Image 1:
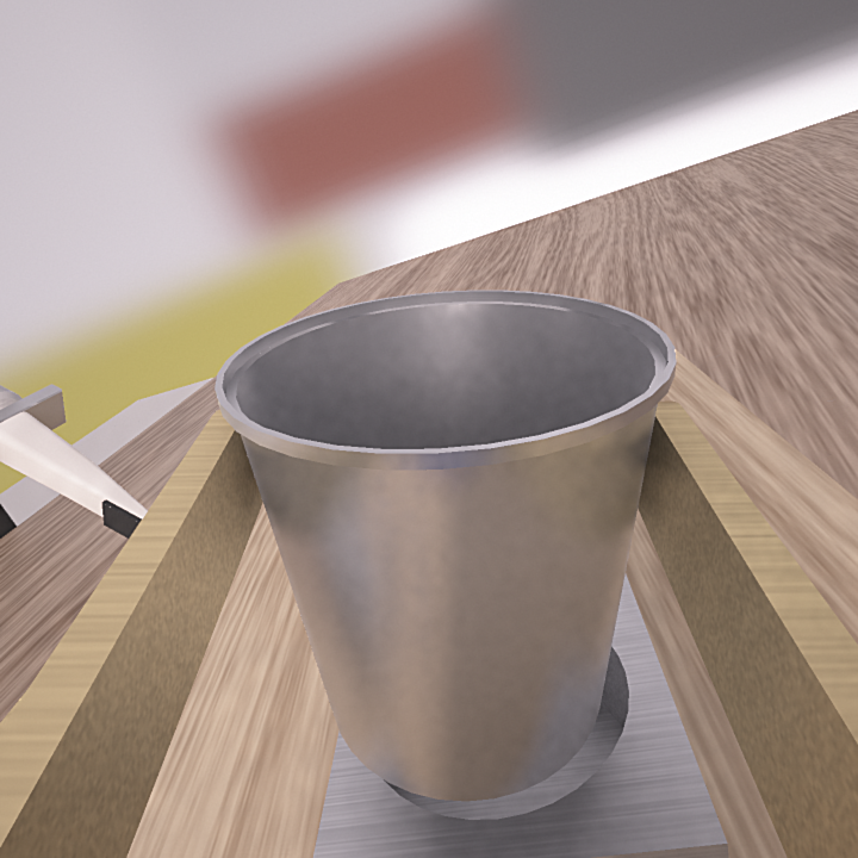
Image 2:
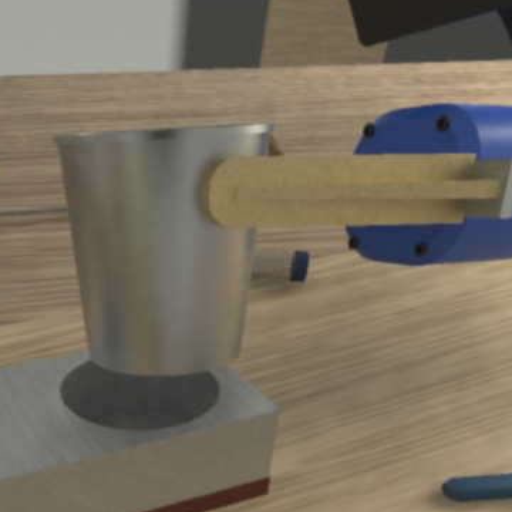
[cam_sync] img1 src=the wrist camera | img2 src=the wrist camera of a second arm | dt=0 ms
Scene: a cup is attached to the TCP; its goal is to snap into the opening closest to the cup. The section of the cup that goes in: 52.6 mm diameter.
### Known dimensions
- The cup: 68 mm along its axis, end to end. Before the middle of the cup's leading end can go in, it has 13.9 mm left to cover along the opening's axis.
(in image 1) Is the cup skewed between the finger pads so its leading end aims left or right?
Right

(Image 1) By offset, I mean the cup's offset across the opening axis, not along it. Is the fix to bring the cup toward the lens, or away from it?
Away from the lens, 7.3 mm.

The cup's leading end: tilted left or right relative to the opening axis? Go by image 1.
Left

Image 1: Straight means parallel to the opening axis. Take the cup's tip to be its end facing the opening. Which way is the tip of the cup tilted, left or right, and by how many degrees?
Left, 9 degrees

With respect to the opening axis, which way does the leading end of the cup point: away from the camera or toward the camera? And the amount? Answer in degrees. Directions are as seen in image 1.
Away, 4 deg
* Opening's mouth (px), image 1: [491, 691]
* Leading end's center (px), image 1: [464, 673]
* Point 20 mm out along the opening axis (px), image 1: [472, 620]
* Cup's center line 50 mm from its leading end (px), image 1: [448, 453]
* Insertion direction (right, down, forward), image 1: [0.24, 0.89, 0.39]
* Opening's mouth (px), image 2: [139, 387]
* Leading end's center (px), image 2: [164, 351]
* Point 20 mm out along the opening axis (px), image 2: [139, 335]
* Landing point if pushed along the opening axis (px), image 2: [162, 386]
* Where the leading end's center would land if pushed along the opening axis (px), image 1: [478, 723]
